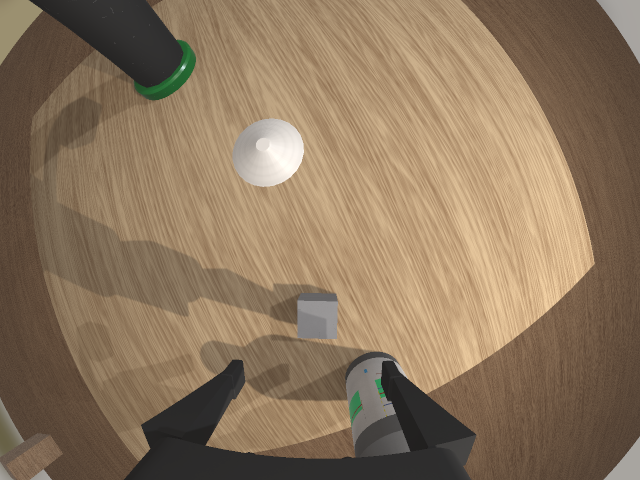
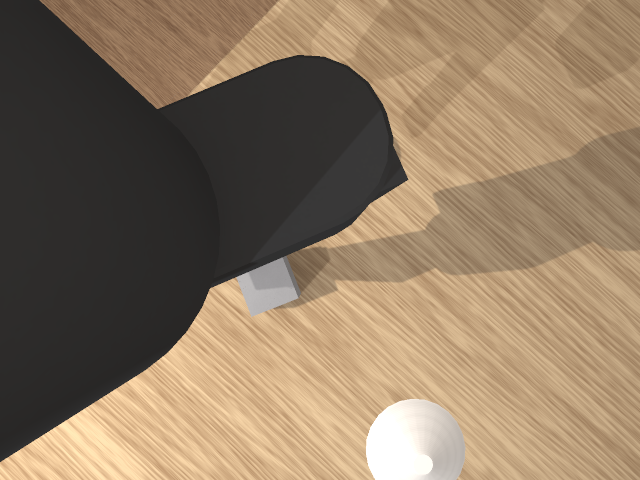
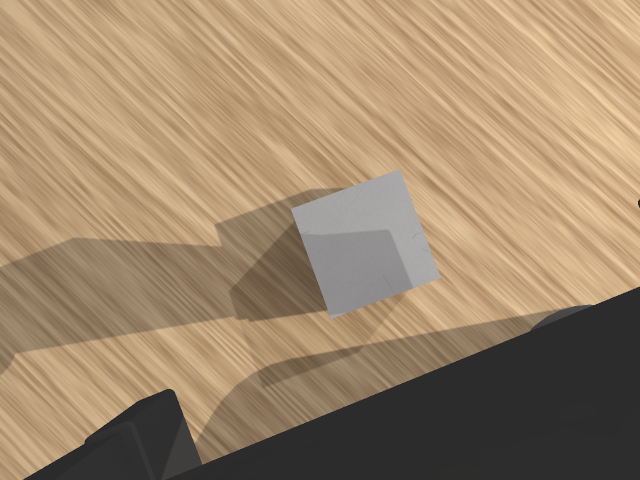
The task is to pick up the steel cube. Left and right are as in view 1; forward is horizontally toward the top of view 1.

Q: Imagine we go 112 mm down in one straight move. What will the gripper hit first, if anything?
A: The table
